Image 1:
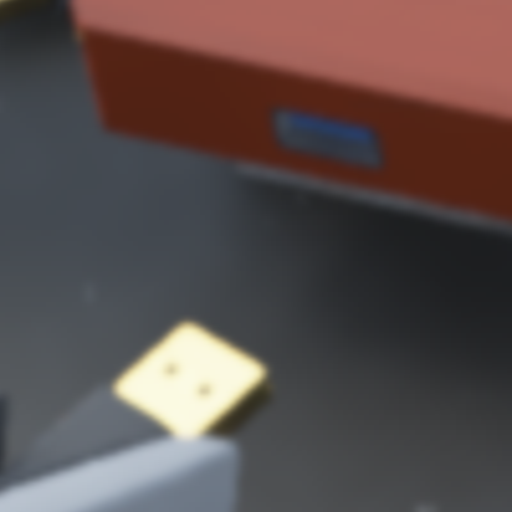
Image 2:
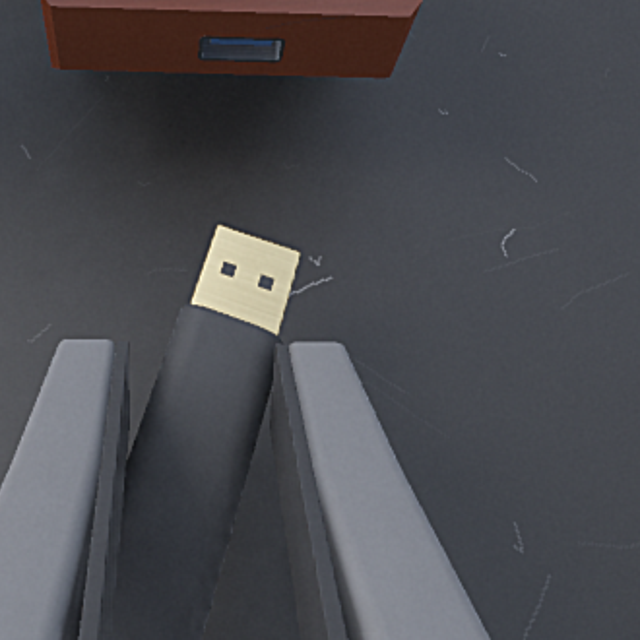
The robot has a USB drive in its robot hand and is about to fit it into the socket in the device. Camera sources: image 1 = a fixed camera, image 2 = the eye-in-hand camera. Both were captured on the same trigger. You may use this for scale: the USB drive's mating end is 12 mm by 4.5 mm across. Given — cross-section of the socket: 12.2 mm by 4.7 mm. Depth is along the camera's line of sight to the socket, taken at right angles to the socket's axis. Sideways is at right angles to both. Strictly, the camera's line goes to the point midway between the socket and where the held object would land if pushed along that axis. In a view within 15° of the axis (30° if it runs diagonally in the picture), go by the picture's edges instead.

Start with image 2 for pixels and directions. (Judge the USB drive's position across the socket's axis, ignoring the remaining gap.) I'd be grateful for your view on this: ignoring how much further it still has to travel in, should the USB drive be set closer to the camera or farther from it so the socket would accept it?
closer
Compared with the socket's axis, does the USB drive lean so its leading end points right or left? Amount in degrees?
right, 20°
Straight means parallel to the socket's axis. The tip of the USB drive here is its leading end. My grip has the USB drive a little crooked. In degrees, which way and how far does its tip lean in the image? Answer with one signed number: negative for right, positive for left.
-20°
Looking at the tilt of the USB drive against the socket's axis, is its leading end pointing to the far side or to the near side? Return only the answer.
near side
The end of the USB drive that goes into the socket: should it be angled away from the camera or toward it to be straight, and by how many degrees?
Away from the camera, 5°
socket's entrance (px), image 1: x=327, y=138
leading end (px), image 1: x=231, y=360
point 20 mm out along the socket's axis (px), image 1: x=244, y=250
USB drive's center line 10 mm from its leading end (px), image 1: x=165, y=420
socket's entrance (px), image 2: x=241, y=49
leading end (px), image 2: x=258, y=242
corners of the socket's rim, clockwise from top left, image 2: x=203, y=38, x=281, y=40, x=277, y=60, x=201, y=57
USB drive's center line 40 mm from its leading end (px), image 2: x=157, y=561
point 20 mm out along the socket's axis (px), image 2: x=247, y=157
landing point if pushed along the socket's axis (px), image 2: x=248, y=77
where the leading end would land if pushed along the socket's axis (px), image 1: x=351, y=192
